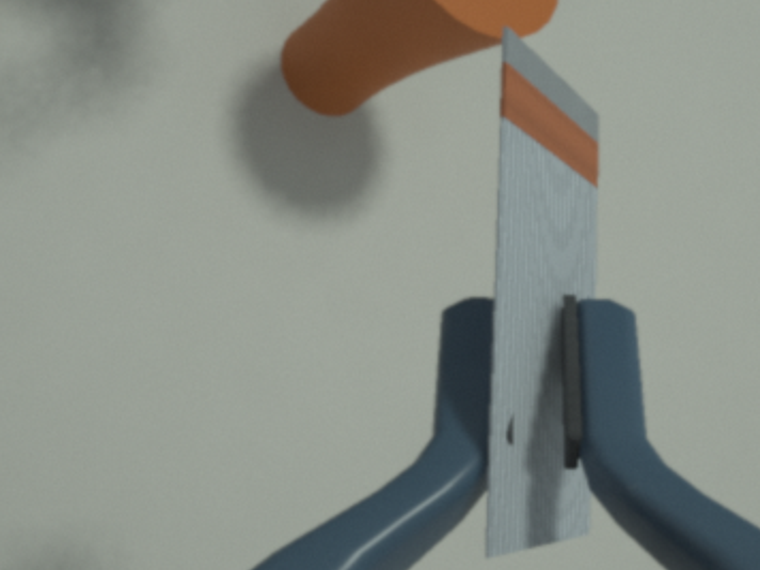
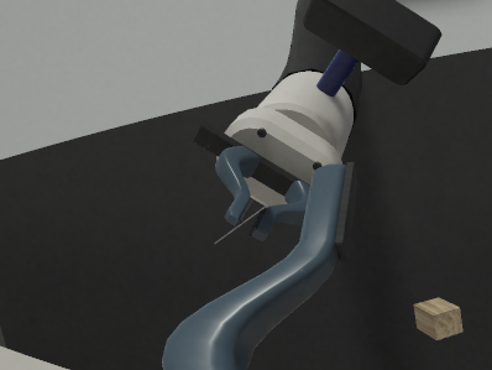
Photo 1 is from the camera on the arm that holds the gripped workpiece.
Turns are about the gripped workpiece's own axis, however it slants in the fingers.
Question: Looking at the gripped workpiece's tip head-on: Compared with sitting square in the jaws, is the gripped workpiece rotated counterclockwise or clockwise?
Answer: Clockwise
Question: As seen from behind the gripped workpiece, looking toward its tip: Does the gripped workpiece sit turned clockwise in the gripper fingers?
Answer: No
